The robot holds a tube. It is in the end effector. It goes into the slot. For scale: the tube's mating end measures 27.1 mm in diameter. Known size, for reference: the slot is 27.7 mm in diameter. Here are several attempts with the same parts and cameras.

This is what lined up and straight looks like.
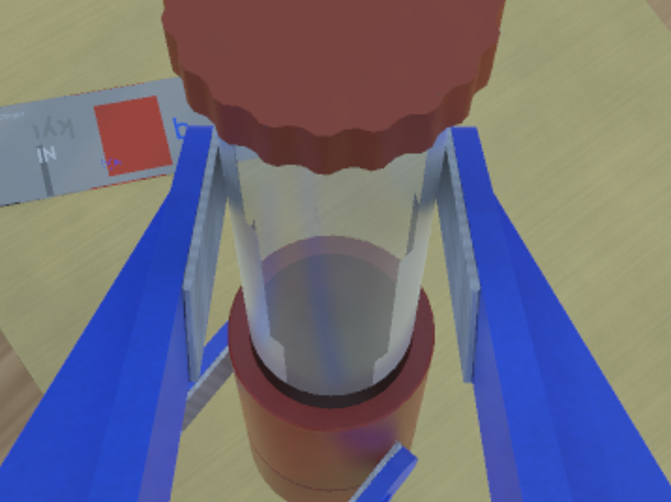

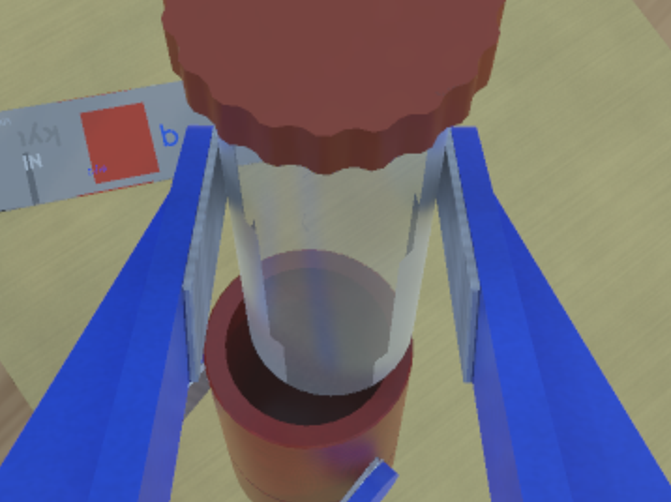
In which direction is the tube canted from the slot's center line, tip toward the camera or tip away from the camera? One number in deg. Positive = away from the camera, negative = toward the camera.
0

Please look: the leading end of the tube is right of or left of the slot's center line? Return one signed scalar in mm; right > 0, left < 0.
3.9

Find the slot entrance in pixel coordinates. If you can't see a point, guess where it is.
x=308, y=344

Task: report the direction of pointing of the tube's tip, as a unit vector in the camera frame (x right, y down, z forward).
[0.00, 0.47, 0.88]

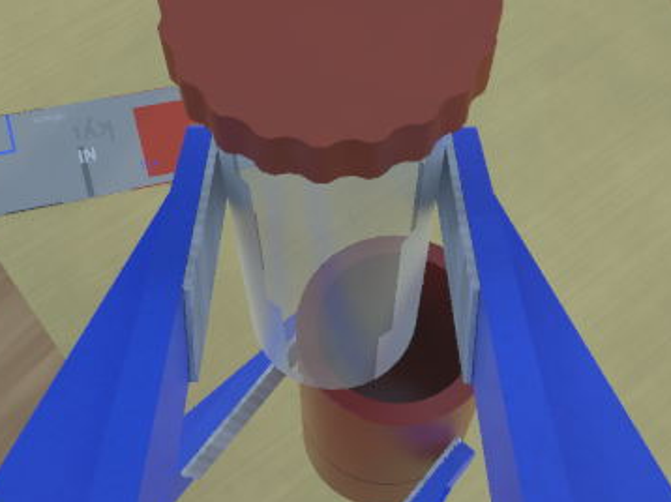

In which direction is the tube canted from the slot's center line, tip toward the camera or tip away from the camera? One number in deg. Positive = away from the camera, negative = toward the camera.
1

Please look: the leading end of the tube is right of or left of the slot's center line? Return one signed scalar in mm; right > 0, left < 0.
-10.7

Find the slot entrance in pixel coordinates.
x=396, y=325

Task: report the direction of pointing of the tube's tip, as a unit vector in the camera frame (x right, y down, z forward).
[0.00, 0.45, 0.89]

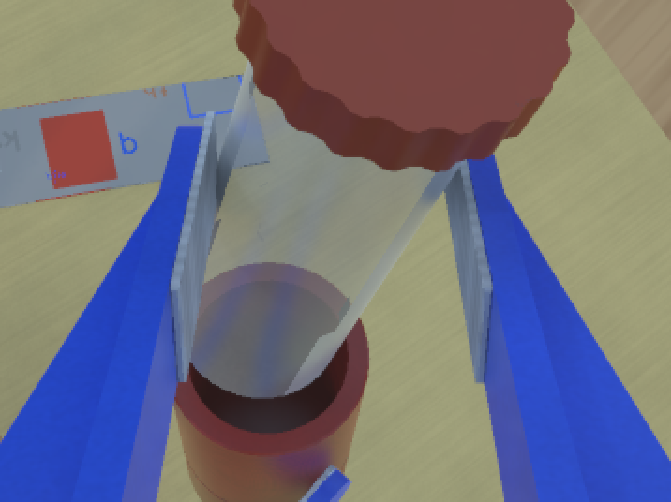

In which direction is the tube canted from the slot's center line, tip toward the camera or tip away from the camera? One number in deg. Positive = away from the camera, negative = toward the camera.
-1

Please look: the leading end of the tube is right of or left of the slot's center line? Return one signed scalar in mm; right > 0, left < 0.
-1.8

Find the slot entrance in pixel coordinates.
x=268, y=354

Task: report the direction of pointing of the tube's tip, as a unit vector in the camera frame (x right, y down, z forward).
[-0.23, 0.48, 0.85]

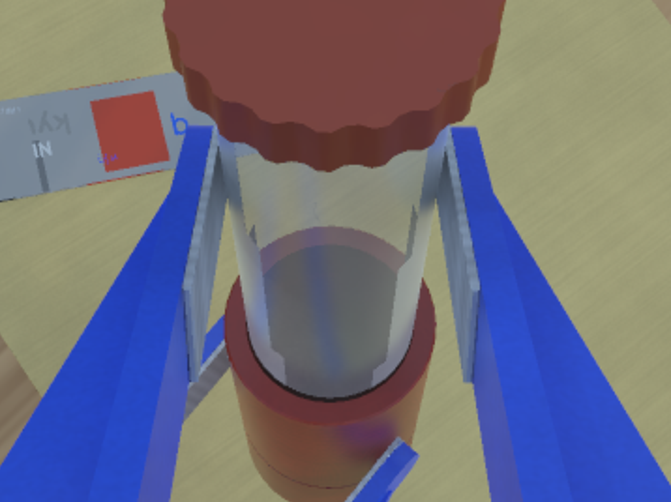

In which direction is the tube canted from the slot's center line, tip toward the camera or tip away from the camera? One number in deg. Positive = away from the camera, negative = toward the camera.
0

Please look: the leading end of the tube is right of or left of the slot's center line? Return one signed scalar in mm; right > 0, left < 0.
0.1

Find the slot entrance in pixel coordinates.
x=329, y=320

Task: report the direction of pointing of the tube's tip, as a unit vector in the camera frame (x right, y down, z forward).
[-0.01, 0.48, 0.88]

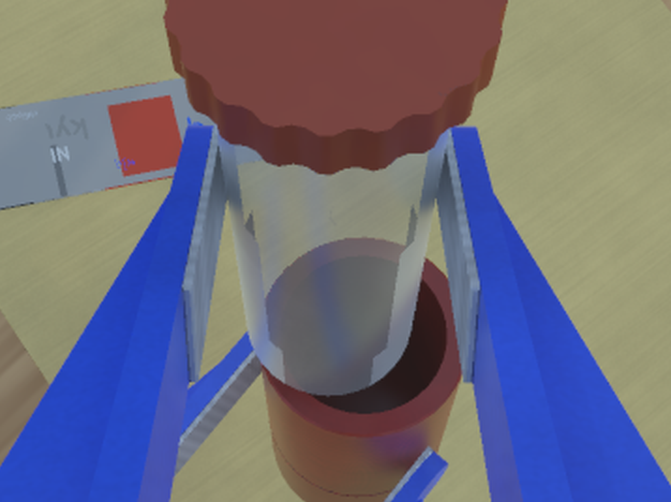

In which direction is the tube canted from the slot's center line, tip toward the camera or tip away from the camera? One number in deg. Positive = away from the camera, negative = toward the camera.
0

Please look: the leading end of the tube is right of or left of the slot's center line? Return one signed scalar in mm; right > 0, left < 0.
-5.8

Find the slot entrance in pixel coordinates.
x=363, y=332

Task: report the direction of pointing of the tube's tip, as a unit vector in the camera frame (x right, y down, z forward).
[-0.01, 0.47, 0.88]

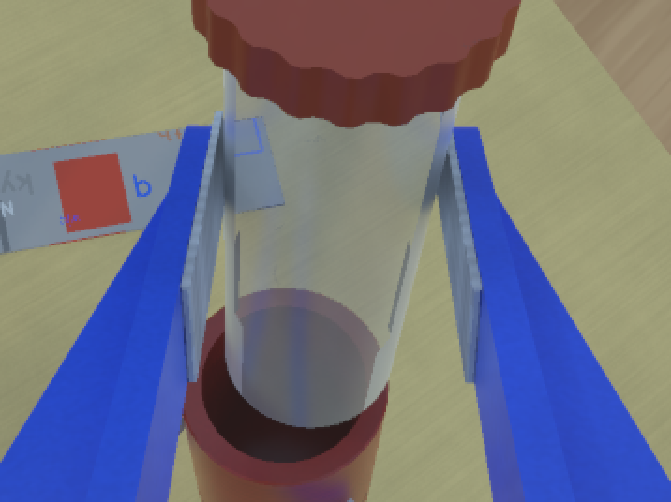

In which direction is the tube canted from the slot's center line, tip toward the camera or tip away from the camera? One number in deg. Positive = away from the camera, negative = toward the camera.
-4

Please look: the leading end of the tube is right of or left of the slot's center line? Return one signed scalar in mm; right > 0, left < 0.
3.9

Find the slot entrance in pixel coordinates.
x=284, y=381

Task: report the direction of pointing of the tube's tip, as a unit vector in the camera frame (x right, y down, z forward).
[-0.07, 0.57, 0.81]

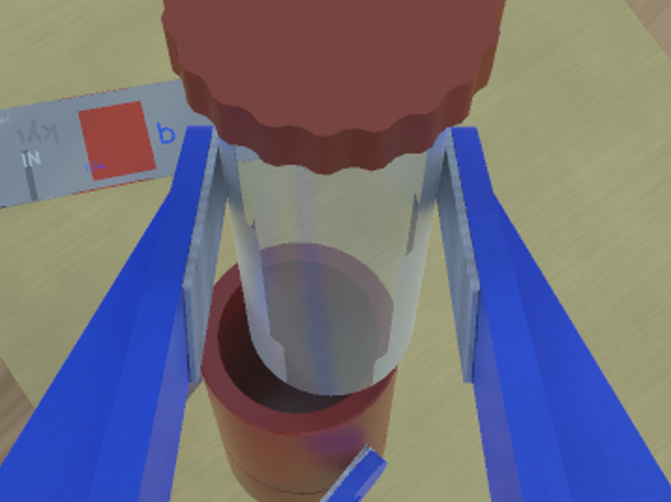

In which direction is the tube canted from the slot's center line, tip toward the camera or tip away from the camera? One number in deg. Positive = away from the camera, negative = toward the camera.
0

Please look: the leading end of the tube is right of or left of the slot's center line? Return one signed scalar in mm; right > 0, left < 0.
5.6

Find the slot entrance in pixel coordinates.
x=298, y=334

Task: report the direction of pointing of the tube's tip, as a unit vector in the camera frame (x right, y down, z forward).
[0.00, 0.47, 0.88]
